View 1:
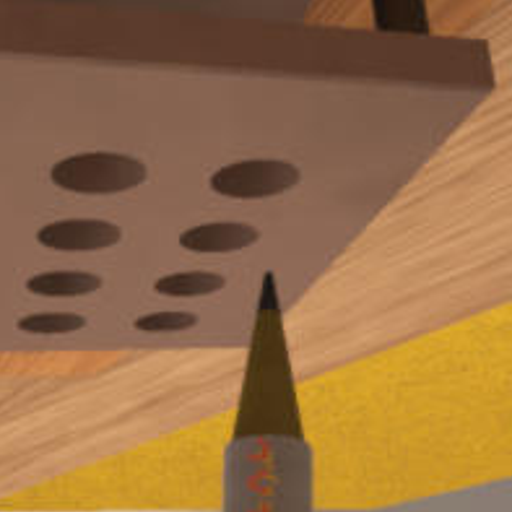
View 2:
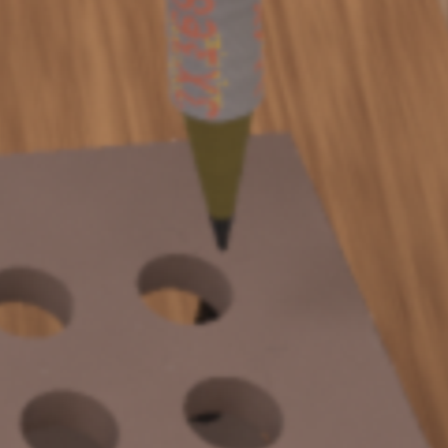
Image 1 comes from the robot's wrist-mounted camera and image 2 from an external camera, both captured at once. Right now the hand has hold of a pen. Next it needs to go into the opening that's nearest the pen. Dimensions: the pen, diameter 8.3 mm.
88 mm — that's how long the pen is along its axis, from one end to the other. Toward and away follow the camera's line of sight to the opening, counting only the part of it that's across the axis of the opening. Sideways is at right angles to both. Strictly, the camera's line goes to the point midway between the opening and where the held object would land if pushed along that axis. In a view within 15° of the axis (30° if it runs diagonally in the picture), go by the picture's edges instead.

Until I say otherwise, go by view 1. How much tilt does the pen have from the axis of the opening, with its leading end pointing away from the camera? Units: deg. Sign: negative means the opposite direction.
+10
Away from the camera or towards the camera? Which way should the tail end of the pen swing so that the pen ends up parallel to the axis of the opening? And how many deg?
away, 10°
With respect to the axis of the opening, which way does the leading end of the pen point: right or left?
right
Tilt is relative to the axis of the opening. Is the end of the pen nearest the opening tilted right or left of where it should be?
right
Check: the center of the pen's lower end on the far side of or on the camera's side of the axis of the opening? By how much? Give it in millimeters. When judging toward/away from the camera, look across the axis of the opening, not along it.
far side, 3 mm
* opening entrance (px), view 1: (255, 179)
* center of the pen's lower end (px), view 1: (268, 273)
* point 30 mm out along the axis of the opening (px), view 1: (286, 475)
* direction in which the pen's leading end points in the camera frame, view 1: [-0.02, -0.89, 0.46]
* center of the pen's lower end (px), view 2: (222, 248)
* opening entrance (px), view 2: (184, 289)
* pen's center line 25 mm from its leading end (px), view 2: (214, 39)
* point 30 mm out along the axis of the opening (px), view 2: (233, 67)
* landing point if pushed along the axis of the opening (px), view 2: (208, 311)
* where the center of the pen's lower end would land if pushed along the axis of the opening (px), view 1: (260, 192)
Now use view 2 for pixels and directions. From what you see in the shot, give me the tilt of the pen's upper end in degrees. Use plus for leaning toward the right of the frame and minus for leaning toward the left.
-11°
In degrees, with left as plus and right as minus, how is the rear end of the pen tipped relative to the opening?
+11°
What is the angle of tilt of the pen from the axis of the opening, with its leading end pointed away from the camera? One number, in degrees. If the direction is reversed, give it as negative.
-4
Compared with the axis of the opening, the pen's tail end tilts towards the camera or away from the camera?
away
